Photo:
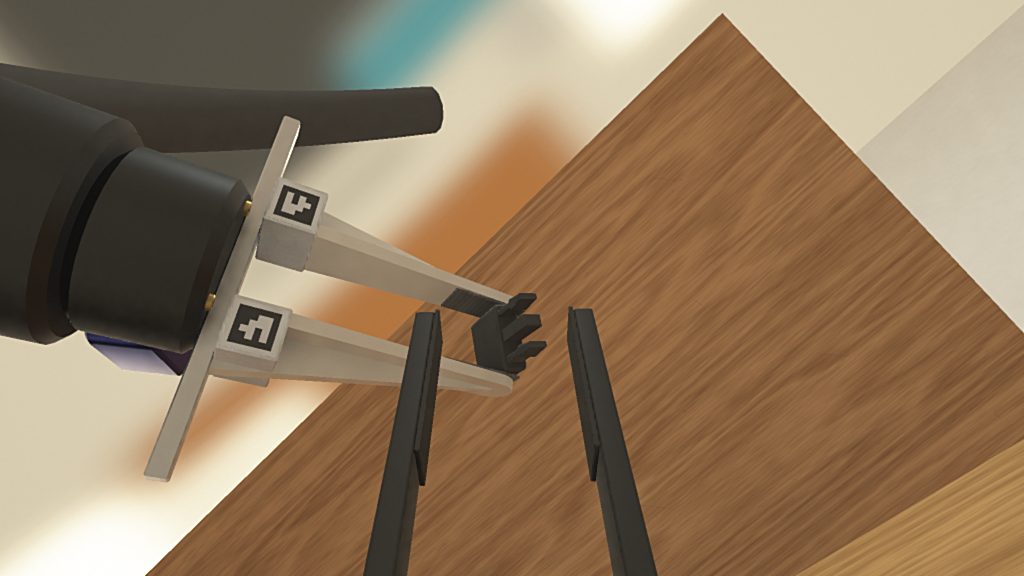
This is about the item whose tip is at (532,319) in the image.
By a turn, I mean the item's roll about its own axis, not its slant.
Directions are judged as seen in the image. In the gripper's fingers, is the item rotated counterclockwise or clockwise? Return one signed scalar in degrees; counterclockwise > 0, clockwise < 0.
17

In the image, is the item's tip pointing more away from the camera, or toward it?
Toward

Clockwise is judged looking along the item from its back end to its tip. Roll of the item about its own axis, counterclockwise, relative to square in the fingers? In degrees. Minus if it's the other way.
-17

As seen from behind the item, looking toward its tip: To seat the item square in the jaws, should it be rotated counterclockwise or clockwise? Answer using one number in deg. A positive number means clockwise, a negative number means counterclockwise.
-17
